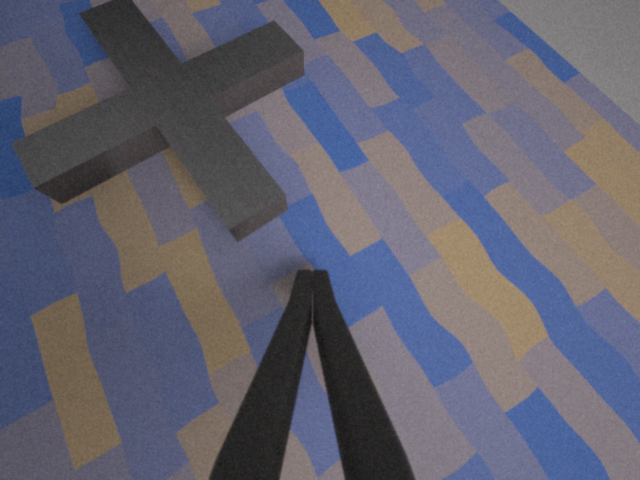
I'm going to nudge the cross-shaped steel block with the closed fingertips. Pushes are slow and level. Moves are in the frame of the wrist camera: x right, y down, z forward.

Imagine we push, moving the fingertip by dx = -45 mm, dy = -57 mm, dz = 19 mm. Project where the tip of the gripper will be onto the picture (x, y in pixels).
(216, 155)

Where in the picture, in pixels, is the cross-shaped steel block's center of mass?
(176, 104)

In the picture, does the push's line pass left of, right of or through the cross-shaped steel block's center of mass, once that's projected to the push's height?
Through it

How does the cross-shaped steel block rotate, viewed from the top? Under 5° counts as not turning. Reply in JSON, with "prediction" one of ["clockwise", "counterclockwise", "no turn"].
{"prediction": "no turn"}

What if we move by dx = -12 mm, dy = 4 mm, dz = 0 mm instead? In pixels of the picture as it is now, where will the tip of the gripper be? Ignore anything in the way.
(282, 294)

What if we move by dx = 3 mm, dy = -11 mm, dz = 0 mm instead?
(318, 255)

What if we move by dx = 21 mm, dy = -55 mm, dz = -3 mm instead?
(365, 142)

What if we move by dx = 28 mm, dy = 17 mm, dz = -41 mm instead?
(412, 369)

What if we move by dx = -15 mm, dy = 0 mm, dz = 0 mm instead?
(275, 283)
